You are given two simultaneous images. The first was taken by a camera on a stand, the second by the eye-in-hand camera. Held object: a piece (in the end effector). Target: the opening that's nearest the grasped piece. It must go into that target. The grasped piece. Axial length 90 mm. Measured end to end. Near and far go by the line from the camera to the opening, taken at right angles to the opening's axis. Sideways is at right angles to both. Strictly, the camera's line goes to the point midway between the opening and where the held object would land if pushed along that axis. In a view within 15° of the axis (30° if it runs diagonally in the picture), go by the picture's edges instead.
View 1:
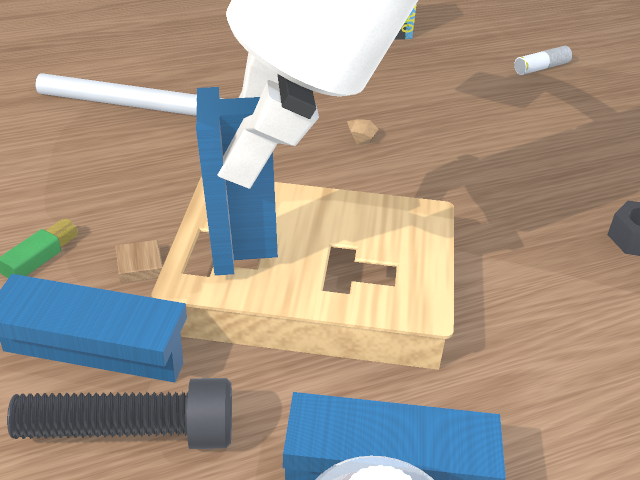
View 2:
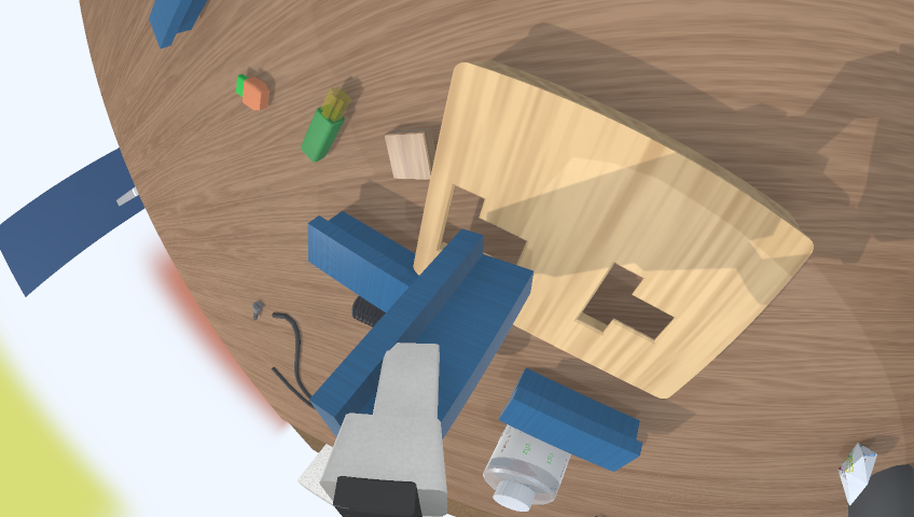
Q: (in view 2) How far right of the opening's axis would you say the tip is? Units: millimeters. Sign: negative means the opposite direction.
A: 13.0
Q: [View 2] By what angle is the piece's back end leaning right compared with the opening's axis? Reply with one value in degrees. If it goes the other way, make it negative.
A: -1
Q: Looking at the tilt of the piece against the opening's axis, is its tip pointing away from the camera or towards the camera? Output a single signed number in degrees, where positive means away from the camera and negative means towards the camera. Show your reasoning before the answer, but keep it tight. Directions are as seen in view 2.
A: If it were straight, the piece would be seen about 42° from end-on
It's seen about 47° from end-on
Its back end leans 47 - 42 = 5° away from the camera, so its tip points towards the camera
Answer: -5
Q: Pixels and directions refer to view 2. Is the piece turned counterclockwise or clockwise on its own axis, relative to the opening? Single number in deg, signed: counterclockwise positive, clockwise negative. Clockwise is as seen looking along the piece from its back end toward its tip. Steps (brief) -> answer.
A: Across its tip, its midline runs from [462, 258] to [532, 282]
Matched to the opening, that would run from [463, 252] to [530, 288]
So it's rolled about 13° counterclockwise
Answer: 13
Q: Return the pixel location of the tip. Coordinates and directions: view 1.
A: [245, 250]
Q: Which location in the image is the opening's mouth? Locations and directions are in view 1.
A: [225, 253]
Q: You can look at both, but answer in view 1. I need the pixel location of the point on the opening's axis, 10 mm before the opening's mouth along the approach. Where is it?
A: [225, 239]
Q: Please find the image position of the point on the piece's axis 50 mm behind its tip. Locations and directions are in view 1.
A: [239, 176]
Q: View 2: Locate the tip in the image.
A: [496, 270]
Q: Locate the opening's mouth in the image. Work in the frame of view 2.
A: [482, 238]
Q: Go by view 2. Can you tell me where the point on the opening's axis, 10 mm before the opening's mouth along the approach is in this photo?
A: [472, 250]
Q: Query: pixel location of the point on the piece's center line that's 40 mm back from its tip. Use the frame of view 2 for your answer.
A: [449, 337]
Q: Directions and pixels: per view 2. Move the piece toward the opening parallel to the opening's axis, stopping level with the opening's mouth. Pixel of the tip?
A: [503, 259]
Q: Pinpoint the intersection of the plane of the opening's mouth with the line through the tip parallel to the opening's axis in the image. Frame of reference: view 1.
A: [246, 263]
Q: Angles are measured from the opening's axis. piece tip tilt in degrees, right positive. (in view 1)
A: 3
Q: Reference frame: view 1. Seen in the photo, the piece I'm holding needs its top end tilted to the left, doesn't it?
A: No
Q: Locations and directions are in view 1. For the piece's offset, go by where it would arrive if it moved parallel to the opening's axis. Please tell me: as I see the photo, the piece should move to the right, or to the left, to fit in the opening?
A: To the left
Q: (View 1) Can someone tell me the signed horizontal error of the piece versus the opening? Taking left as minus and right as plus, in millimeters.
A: +10.7 mm
